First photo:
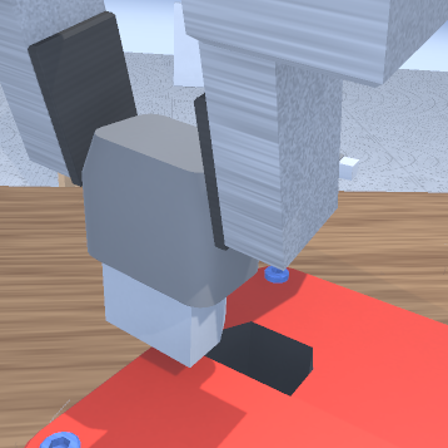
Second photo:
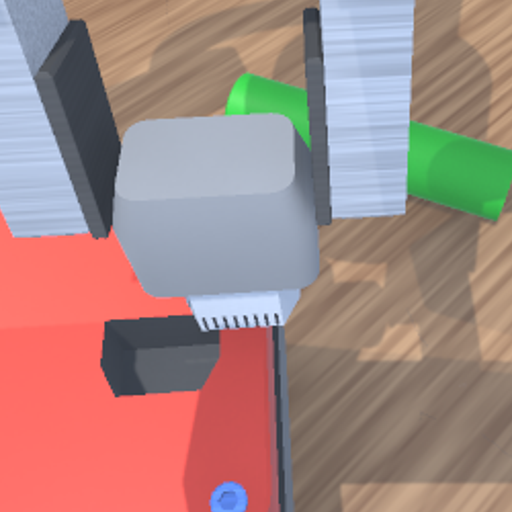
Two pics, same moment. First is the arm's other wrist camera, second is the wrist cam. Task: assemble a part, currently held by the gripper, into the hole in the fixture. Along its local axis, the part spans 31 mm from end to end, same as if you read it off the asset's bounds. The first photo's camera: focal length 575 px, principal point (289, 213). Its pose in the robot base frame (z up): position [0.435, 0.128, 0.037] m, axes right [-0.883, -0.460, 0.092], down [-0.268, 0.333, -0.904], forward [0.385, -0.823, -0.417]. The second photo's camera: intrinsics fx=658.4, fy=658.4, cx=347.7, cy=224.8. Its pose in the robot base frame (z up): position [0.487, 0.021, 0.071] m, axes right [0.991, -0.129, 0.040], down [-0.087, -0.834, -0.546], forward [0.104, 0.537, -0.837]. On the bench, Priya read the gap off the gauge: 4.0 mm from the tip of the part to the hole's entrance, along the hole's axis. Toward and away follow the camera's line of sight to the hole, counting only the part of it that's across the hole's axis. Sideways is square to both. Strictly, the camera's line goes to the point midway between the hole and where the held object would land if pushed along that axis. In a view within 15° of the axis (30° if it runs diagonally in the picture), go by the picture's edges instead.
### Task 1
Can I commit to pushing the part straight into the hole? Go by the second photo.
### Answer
No. Swing the part's rear end 4° toward the camera, pivoting on its tip. Shift the part 14.2 mm left and 2.7 mm toward the camera. Then push it straight in.
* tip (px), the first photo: (172, 324)
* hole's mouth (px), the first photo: (262, 352)
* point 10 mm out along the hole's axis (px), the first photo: (267, 300)
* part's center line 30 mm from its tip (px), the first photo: (174, 146)
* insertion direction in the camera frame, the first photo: [-0.09, 0.90, 0.42]
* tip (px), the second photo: (244, 293)
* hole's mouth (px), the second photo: (160, 353)
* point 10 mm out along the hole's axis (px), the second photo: (146, 325)
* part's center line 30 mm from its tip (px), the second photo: (208, 160)
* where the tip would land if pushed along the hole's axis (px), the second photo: (246, 305)
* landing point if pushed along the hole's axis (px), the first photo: (172, 345)
